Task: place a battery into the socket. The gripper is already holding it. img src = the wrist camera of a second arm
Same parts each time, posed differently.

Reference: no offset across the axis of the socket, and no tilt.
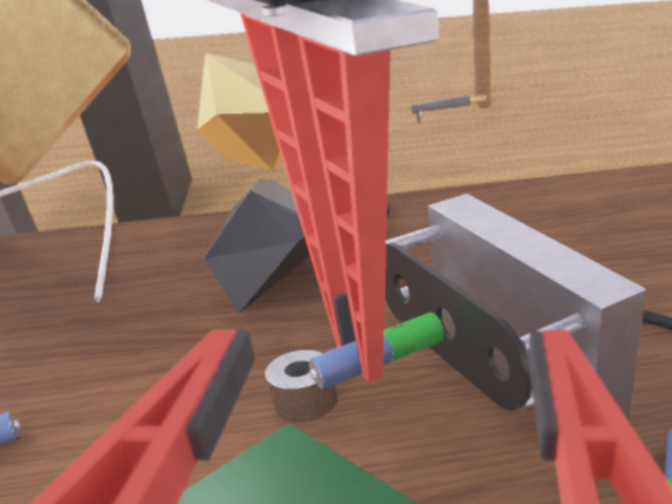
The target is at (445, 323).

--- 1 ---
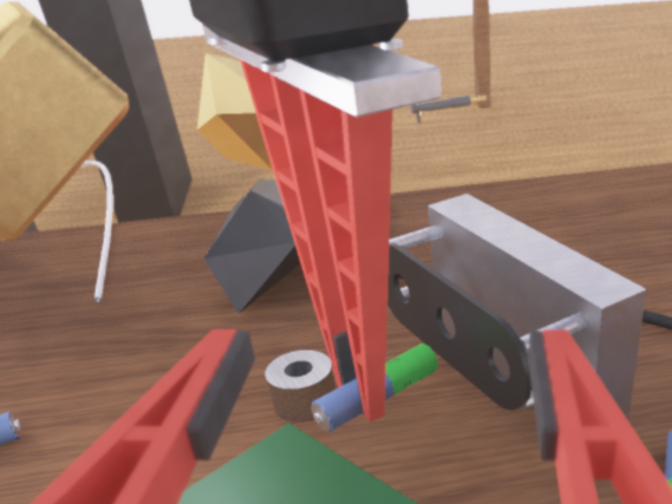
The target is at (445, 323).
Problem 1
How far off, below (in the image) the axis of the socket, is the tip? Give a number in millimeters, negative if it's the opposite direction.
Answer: 8.6
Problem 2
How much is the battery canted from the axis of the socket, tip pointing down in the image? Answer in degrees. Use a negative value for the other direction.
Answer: -5
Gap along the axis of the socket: 9.1 mm

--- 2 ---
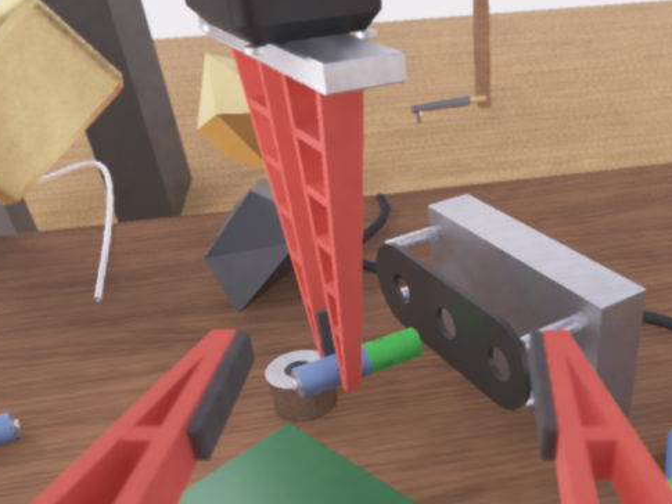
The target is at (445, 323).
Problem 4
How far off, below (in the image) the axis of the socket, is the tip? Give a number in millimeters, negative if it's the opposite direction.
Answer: 2.1
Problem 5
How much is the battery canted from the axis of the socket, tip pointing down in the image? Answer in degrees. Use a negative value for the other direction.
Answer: 2
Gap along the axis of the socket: 7.2 mm

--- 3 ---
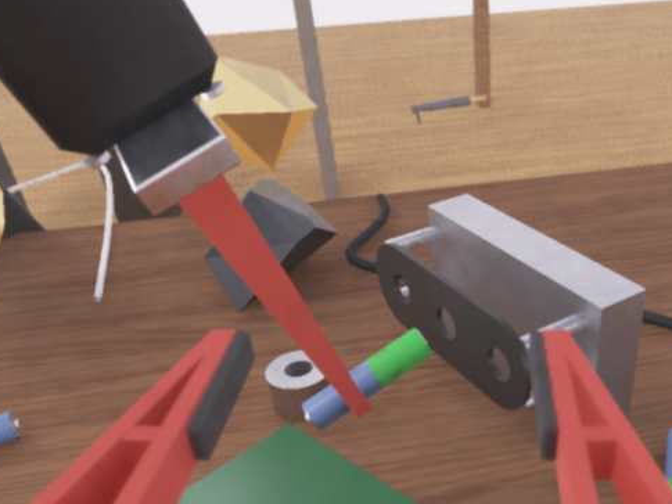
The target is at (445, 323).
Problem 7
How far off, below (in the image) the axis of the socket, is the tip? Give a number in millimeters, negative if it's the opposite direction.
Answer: 2.8
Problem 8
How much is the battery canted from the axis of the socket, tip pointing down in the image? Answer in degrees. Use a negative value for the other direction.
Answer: -12
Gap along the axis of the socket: 10.9 mm

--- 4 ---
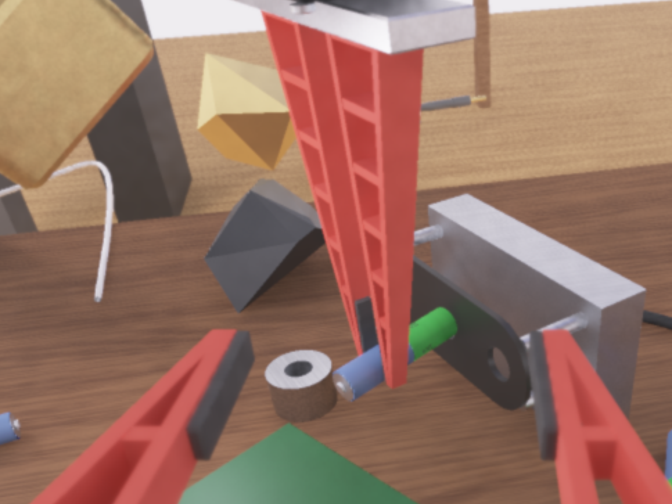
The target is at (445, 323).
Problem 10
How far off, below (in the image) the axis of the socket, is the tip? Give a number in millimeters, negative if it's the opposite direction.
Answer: -0.5
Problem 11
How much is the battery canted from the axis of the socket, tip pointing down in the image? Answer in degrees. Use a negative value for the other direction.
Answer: -9
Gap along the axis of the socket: 1.1 mm

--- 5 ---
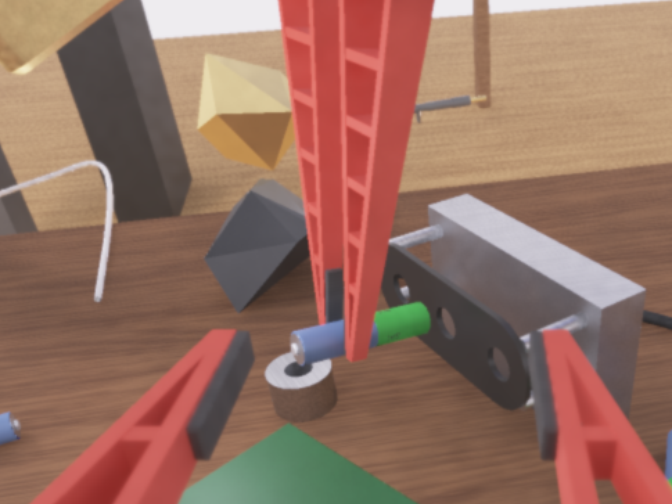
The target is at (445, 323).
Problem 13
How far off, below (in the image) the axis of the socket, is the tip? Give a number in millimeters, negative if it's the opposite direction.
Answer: -4.5
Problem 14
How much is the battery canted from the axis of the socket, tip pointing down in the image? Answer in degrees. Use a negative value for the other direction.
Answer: 6
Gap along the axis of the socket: 8.8 mm

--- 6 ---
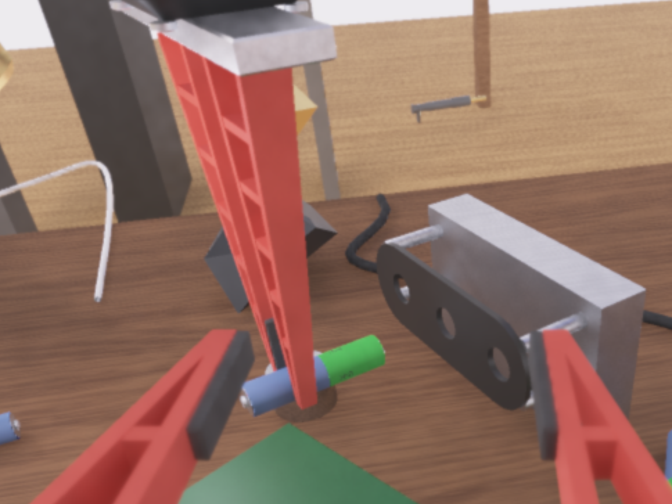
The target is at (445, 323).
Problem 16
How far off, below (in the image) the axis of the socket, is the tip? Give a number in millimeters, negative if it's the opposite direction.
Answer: 0.0
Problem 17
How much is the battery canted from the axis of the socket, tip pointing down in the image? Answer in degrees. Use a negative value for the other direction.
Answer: 0
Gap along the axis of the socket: 25.9 mm

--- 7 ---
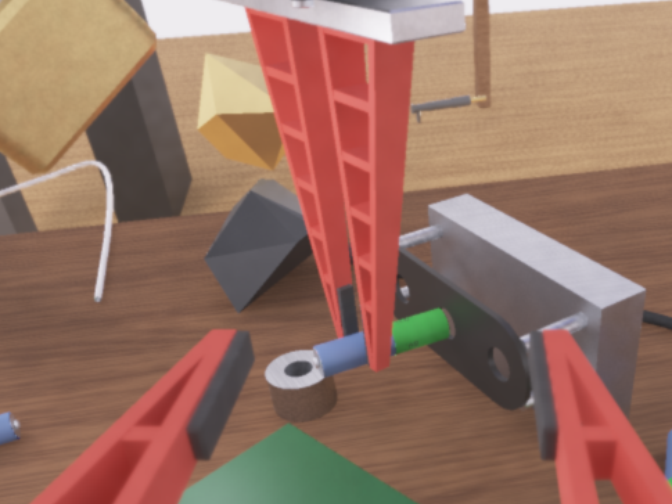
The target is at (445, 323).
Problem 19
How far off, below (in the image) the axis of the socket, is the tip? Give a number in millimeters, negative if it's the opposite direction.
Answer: -0.3
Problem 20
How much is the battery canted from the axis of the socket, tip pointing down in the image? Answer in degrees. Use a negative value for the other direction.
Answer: 4
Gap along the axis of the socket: 0.8 mm
